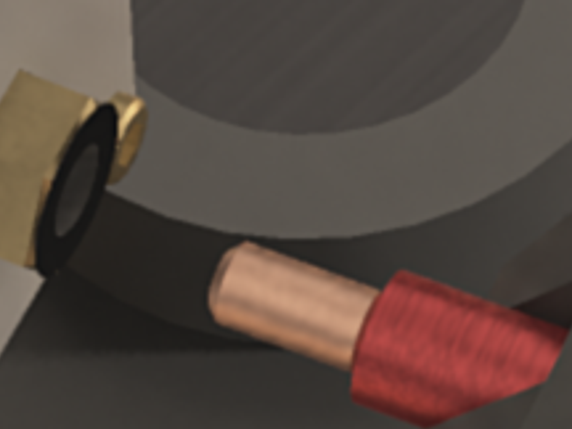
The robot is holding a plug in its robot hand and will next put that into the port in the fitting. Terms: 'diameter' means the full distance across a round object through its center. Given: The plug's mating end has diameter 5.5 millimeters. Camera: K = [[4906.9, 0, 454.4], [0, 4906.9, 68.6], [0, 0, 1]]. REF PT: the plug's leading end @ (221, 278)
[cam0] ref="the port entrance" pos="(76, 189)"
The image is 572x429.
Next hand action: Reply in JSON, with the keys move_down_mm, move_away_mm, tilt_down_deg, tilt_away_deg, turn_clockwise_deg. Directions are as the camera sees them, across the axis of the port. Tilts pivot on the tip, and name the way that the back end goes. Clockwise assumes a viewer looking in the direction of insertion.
{"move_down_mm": -1.9, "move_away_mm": -3.5, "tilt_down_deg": 1, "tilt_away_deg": -1, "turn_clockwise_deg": 0}

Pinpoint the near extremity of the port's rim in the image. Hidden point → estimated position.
(64, 184)

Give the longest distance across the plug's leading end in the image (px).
60 px

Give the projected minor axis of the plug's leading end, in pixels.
14 px

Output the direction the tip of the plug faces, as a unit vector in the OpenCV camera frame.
[-0.92, -0.33, 0.20]

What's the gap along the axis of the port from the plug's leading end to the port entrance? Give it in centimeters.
1.01 cm

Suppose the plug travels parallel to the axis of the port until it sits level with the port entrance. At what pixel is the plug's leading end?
(79, 222)
